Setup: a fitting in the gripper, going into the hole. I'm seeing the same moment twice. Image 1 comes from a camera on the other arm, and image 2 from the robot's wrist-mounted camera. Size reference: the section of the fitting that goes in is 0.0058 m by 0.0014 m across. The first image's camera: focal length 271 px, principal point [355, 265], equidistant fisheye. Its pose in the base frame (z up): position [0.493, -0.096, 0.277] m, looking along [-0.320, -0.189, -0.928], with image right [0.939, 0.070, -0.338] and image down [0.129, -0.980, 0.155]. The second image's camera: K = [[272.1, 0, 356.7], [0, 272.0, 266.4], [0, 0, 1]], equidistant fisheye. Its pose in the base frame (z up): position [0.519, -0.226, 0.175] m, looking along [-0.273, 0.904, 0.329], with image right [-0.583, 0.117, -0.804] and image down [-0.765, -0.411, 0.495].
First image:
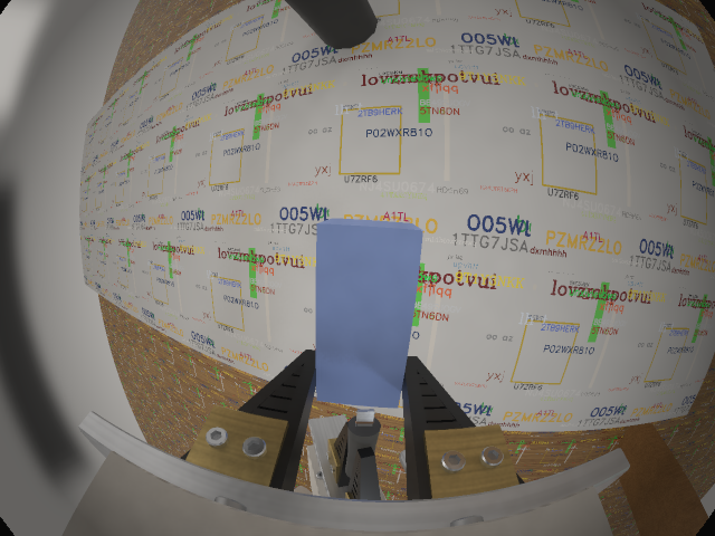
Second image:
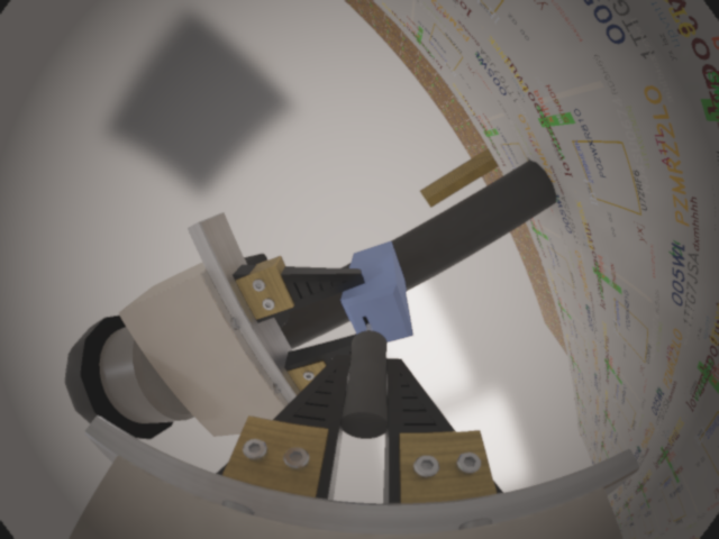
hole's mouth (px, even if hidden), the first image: [362, 397]
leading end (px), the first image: [366, 410]
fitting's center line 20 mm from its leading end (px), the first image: [361, 446]
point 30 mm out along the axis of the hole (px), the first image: [356, 454]
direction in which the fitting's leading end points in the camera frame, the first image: [0.05, -0.97, -0.24]
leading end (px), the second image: [370, 330]
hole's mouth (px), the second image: [366, 322]
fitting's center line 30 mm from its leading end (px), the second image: [365, 403]
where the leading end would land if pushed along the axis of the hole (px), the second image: [371, 317]
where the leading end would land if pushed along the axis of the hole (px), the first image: [367, 392]
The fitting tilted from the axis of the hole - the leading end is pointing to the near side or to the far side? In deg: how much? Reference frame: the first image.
0.0°
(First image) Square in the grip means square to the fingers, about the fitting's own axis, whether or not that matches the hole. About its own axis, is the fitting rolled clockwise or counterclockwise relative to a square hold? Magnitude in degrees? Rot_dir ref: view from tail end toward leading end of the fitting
counterclockwise, 14.2°
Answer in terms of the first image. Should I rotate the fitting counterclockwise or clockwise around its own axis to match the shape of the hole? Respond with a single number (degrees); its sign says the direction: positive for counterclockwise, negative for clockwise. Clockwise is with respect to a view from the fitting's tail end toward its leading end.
7.8
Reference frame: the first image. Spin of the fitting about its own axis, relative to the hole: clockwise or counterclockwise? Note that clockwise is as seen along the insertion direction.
clockwise
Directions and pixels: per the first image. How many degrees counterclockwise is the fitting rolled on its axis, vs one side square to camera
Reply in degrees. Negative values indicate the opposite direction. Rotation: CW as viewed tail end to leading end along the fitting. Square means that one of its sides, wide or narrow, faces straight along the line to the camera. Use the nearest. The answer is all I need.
-8.8
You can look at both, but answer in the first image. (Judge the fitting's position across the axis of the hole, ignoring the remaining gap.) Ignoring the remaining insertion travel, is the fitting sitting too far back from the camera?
Yes.
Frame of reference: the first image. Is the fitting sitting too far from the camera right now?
Yes
